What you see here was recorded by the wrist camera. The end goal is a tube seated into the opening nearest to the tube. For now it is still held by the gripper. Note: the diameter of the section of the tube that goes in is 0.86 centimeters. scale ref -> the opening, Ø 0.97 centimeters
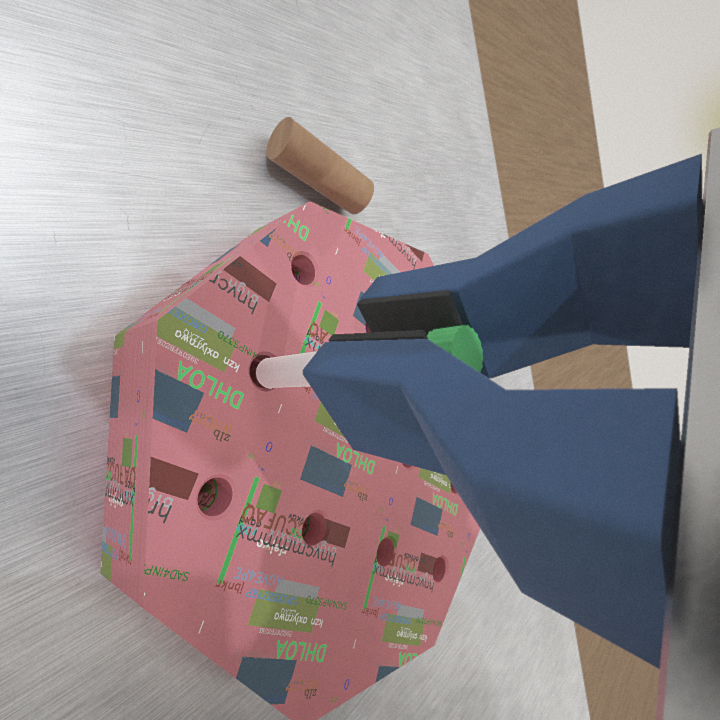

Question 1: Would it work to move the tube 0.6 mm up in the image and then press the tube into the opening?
Yes. It's already straight, so go ahead.
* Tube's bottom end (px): (267, 373)
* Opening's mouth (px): (265, 371)
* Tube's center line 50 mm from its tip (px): (405, 360)
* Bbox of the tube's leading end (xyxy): [256, 359, 279, 386]
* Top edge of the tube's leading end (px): (266, 359)
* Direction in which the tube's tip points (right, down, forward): [-0.70, 0.06, 0.71]
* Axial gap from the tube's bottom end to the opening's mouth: 0.2 mm
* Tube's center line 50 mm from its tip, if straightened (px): (407, 357)
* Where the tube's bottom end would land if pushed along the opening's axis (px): (267, 373)
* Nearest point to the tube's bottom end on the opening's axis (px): (266, 371)
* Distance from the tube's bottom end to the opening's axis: 0.7 mm
